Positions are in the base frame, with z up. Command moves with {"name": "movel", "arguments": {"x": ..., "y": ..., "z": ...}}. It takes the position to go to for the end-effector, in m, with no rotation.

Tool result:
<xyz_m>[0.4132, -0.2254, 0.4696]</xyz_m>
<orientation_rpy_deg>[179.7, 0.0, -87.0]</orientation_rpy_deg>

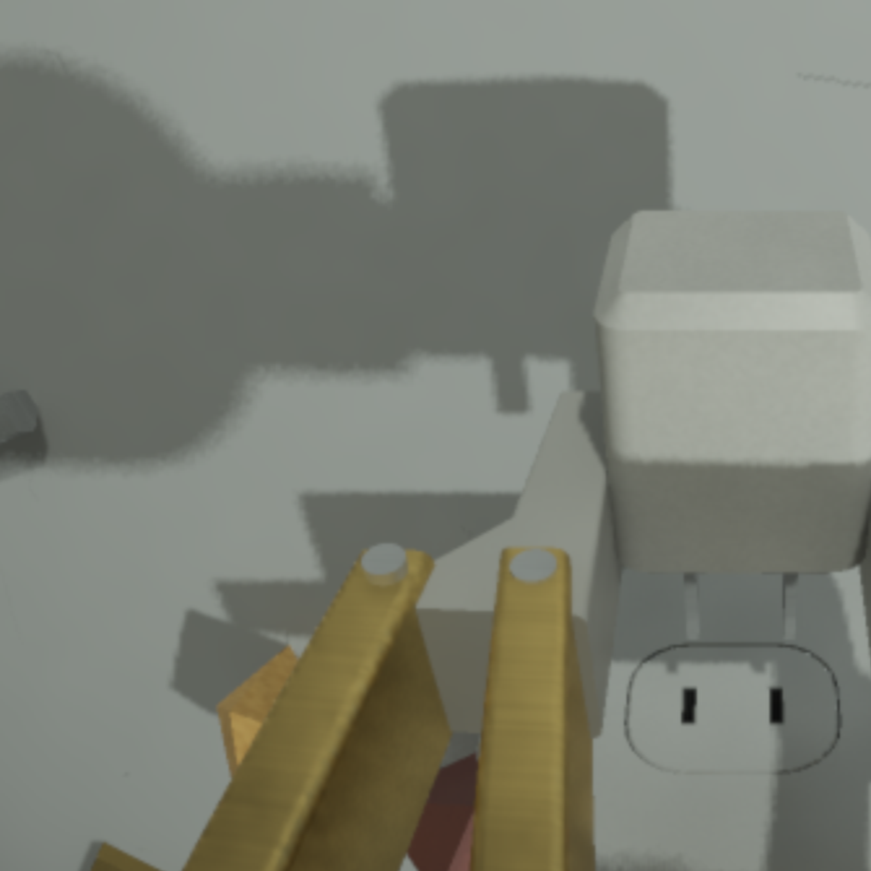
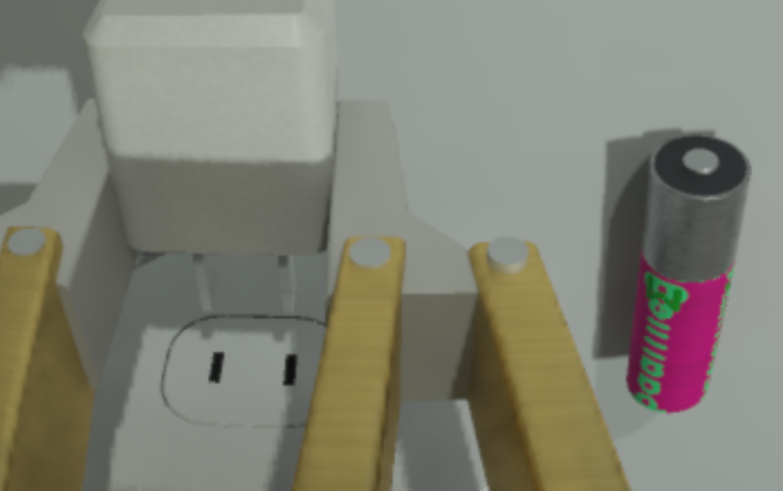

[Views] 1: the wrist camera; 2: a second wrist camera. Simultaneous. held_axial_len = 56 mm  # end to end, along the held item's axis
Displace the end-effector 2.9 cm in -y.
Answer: {"name": "movel", "arguments": {"x": 0.4132, "y": -0.2544, "z": 0.4696}}

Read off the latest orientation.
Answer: [179.7, 0.0, -87.0]
